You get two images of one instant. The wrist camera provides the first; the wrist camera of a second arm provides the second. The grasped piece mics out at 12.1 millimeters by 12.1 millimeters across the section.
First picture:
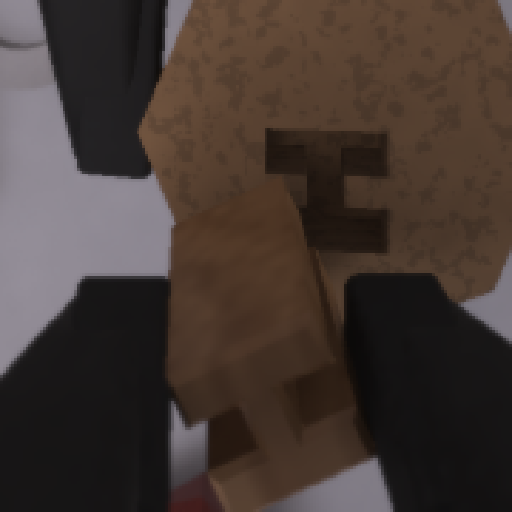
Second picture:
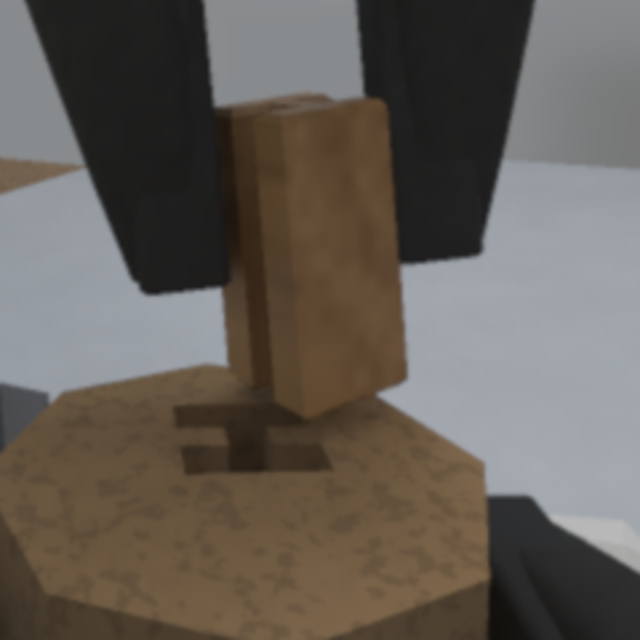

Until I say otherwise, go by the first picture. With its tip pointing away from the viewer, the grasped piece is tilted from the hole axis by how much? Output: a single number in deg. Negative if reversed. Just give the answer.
-1

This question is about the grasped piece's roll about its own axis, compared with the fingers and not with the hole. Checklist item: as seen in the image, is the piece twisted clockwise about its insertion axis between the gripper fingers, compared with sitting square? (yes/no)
No

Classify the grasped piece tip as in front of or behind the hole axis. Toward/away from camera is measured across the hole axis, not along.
behind

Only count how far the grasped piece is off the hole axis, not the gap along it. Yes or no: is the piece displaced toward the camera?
No

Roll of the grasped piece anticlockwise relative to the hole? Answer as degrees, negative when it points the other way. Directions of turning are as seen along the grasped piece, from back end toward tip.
25

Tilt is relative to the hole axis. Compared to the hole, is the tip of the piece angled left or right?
Left.

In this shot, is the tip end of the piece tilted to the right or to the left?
It's tilted to the left.

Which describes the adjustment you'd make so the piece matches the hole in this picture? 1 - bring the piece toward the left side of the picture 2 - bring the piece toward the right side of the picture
2

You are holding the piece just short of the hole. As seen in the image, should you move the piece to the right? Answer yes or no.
Yes
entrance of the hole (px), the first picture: [325, 191]
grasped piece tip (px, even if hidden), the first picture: [251, 252]
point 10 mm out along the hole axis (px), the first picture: [329, 233]
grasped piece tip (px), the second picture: [316, 382]
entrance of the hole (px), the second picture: [247, 435]
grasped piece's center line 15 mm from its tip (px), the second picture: [304, 228]
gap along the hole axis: 2.2 mm
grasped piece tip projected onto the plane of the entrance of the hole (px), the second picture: [315, 405]
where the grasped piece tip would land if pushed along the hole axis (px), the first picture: [252, 242]
